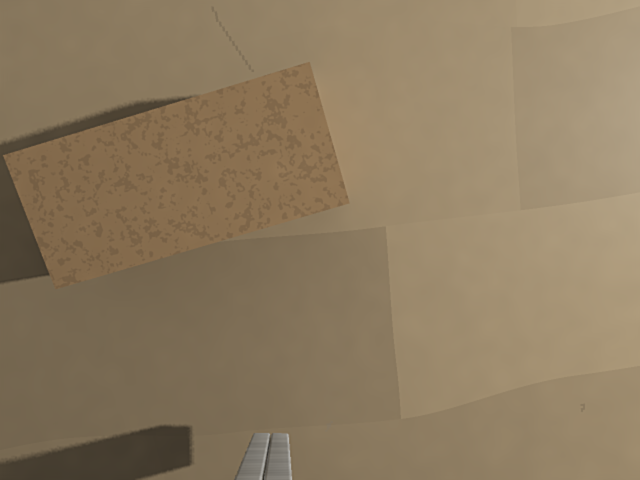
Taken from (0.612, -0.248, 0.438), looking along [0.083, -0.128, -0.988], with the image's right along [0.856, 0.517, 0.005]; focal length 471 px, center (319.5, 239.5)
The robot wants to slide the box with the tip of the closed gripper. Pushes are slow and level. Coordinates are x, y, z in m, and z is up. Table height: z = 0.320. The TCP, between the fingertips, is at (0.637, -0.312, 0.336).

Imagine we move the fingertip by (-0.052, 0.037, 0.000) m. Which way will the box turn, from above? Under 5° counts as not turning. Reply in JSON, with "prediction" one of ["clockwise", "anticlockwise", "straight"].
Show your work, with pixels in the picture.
The push goes from (270, 454) to (152, 208).
In the picture, it goes mostly up.
The center of mass is at (193, 178).
The push's line passes left of the center of mass.
Pushing up, left of the center of mass, turns it clockwise.
Answer: {"prediction": "clockwise"}

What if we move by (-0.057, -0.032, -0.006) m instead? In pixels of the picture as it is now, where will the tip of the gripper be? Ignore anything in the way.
(9, 434)

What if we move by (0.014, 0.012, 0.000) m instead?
(345, 443)
